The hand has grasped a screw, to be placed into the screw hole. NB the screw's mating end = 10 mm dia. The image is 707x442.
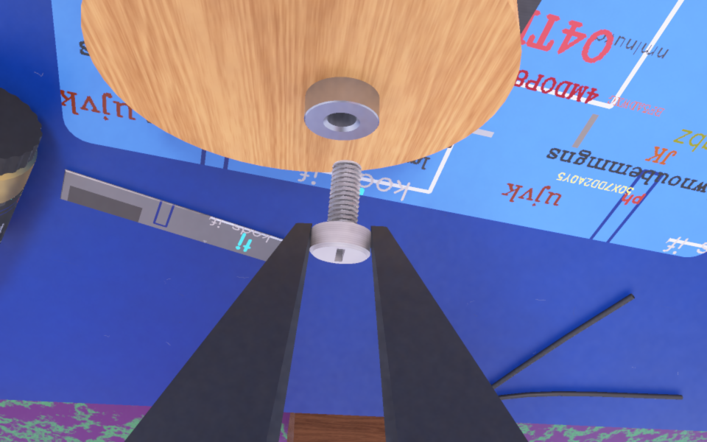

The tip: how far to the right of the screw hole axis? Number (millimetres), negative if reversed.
2.5

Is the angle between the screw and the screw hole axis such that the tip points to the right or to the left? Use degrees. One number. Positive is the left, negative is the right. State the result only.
-3

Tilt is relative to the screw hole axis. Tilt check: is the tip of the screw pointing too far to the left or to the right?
right

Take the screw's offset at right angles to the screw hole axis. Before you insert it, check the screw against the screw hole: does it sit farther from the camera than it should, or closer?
Closer

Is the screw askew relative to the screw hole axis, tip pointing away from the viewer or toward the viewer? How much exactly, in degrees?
away, 1°

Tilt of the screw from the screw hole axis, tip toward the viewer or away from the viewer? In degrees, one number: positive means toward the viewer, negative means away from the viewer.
-1

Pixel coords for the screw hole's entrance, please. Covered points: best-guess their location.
(341, 122)

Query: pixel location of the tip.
(347, 166)

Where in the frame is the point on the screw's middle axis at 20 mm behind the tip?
(342, 222)

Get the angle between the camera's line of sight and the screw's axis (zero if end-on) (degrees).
63°

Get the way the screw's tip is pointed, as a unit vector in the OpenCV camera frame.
[0.07, -0.93, 0.37]

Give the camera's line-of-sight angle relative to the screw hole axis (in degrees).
59°

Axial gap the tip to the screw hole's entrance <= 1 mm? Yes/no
no

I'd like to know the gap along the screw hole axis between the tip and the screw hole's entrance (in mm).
19.7 mm

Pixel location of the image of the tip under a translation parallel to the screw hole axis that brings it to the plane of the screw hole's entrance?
(348, 115)
